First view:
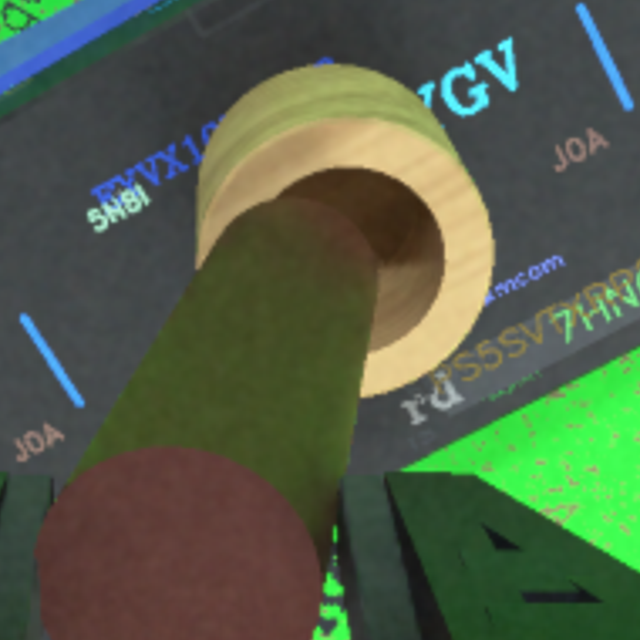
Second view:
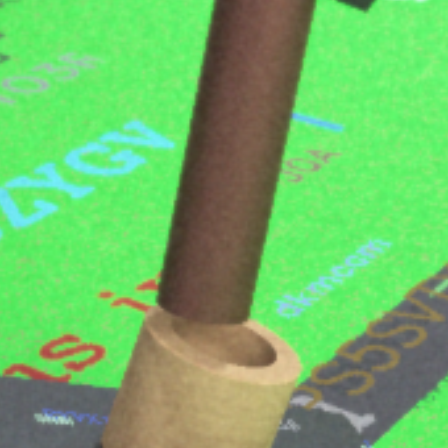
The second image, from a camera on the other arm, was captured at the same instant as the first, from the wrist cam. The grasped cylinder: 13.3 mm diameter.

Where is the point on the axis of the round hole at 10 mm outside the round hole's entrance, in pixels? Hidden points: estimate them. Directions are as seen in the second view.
(248, 276)
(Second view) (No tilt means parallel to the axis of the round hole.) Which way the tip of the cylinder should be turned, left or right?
It should be turned to the left.
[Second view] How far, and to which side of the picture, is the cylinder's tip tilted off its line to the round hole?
8.4° to the right
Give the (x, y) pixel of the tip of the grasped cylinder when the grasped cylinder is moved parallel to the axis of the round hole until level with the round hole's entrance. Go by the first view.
(289, 268)
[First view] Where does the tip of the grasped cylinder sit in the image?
(291, 282)
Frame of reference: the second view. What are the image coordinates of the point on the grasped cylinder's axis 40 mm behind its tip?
(260, 22)
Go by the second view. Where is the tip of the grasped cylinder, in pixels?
(202, 308)
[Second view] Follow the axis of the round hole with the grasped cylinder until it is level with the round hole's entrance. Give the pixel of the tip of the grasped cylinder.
(194, 329)
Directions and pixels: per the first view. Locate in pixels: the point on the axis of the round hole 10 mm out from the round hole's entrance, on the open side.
(356, 306)
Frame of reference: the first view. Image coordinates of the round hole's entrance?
(345, 263)
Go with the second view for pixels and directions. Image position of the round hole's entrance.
(224, 339)
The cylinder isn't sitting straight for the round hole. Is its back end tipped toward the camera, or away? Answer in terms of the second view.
Away
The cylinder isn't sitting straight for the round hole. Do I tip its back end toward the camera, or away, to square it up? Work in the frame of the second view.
Toward
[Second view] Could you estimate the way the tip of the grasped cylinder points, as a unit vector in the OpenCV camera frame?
[-0.21, 0.94, 0.27]
